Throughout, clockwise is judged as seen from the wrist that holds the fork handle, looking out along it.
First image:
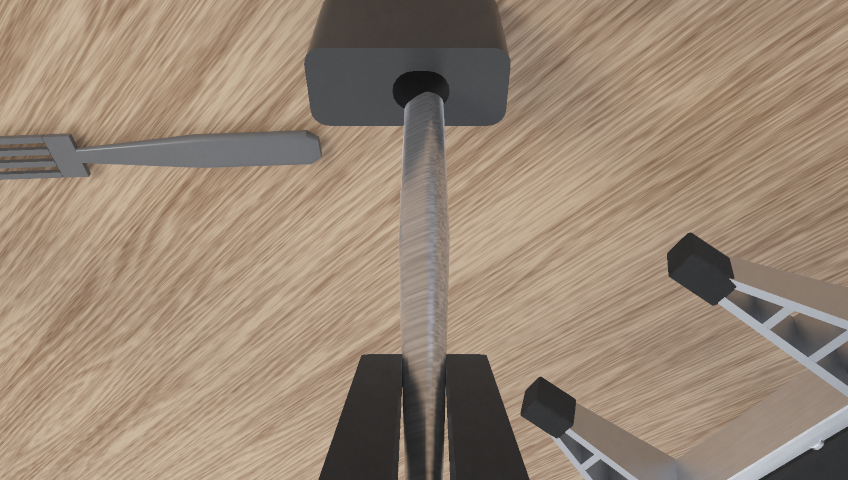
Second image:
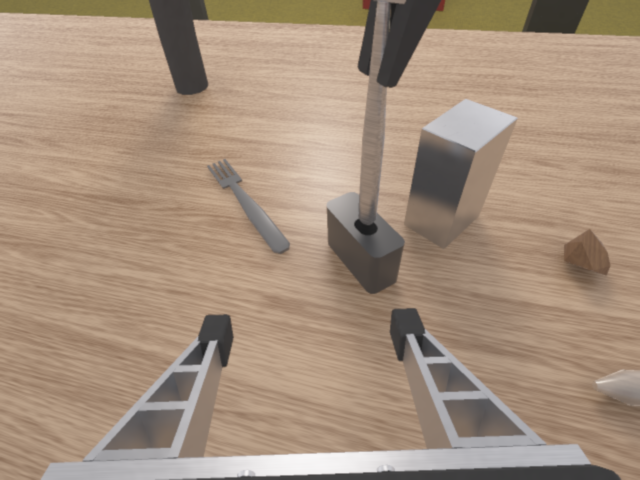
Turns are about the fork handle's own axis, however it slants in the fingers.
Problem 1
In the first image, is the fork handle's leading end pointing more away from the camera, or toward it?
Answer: Away
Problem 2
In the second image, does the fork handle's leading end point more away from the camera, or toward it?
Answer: Away
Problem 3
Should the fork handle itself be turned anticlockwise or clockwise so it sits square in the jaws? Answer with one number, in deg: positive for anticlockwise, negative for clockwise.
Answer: -30
